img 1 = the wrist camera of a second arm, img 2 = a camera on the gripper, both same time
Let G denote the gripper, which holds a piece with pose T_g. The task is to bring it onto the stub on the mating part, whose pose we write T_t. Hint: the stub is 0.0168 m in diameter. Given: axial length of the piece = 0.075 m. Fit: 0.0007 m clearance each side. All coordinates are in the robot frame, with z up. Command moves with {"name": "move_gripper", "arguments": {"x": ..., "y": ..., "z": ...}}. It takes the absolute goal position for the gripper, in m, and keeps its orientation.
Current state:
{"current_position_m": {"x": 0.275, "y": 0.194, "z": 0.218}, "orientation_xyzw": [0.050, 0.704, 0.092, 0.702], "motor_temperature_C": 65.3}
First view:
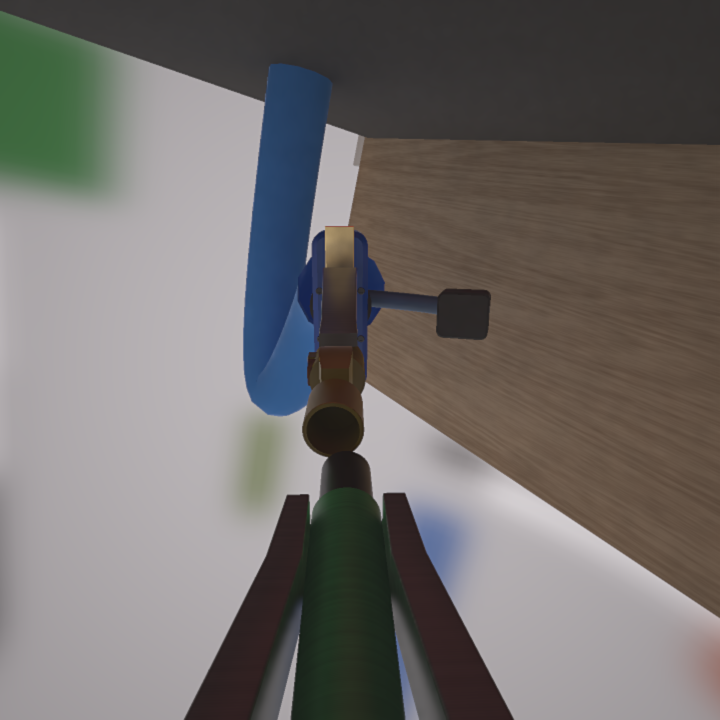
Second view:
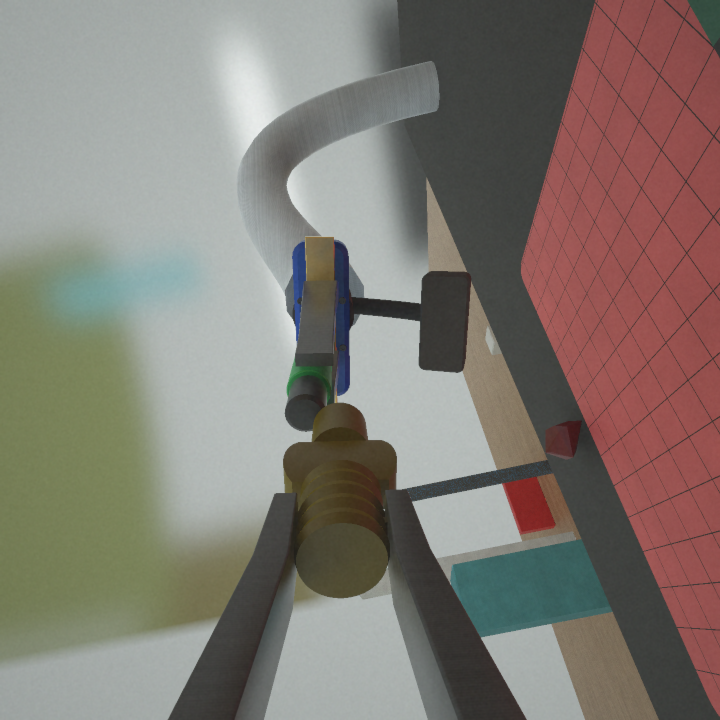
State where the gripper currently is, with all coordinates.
{"x": 0.275, "y": 0.194, "z": 0.218}
